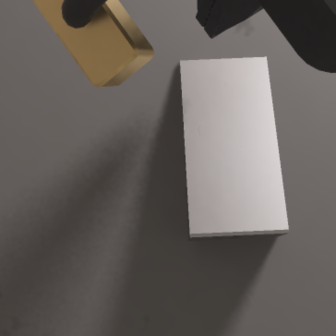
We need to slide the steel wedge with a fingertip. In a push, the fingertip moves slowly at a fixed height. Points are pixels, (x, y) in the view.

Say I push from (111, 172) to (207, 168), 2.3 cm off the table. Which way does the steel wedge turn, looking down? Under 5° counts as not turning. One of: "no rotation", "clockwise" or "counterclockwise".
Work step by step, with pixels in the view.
In the view, it goes mostly right.
The center of mass is at (231, 170).
The push's line passes through the center of mass.
Pushing right, through the center of mass, slides it with almost no turn.
Answer: no rotation
